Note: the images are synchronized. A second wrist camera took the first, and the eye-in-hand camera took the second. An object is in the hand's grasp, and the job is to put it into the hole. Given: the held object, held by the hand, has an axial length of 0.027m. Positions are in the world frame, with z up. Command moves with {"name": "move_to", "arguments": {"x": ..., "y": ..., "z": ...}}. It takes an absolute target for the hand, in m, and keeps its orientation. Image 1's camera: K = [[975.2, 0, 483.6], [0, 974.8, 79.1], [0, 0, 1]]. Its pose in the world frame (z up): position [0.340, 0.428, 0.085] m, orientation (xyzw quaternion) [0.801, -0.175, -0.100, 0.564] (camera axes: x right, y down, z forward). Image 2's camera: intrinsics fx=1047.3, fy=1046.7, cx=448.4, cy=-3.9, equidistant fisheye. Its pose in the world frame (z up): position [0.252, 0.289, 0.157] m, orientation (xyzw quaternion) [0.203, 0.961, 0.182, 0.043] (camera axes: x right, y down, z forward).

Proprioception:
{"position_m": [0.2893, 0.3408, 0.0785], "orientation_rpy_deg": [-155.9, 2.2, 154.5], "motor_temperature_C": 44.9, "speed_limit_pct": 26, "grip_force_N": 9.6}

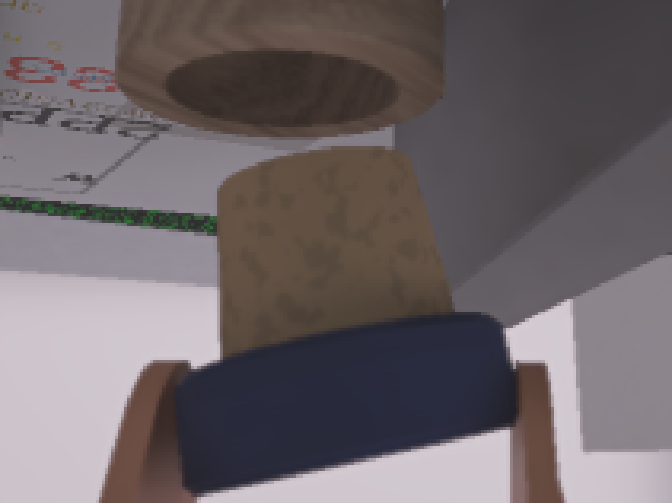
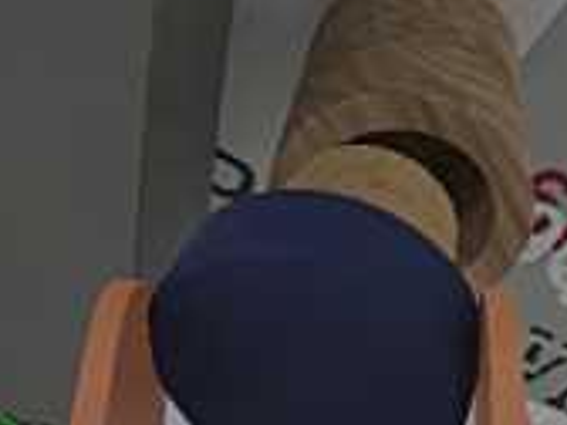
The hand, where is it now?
[0.2893, 0.3408, 0.0785]
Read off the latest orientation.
[-155.9, 2.2, 154.5]
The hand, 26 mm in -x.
{"name": "move_to", "arguments": {"x": 0.2633, "y": 0.3408, "z": 0.0785}}
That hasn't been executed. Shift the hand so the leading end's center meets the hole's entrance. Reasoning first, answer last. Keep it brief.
Now at [0.2893, 0.3408, 0.0785]
Move by [-0.0009, 0.0049, -0.0080]
x: 0.2893 - 0.0009 = 0.2884
y: 0.3408 + 0.0049 = 0.3457
z: 0.0785 - 0.0080 = 0.0705
=> {"name": "move_to", "arguments": {"x": 0.2884, "y": 0.3457, "z": 0.0705}}
